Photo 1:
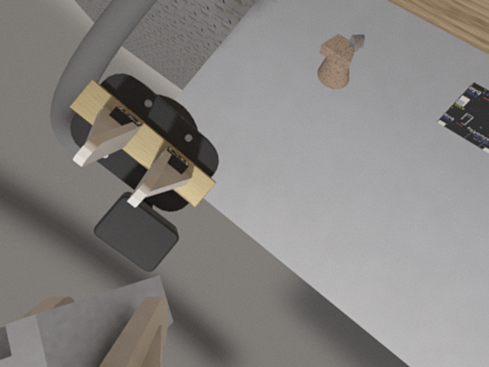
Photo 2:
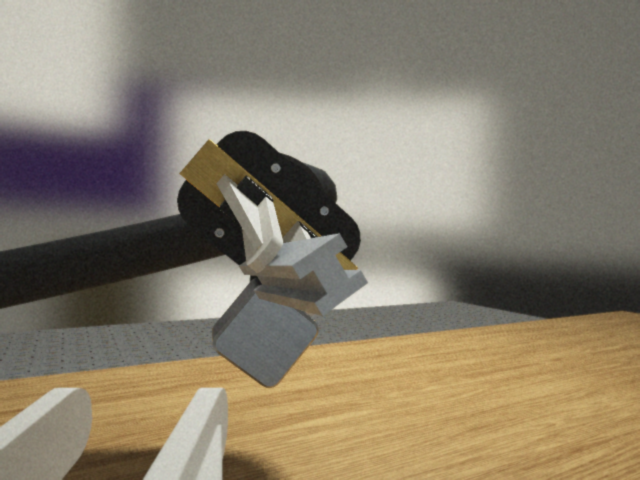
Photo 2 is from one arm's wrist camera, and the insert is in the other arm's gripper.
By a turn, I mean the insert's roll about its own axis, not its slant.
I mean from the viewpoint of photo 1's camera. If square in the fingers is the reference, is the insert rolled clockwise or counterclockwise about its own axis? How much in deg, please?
19° counterclockwise

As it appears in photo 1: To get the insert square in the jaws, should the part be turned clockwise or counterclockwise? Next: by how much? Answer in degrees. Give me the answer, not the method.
19° clockwise

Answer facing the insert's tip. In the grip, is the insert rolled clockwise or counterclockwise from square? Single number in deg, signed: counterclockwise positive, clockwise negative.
-19
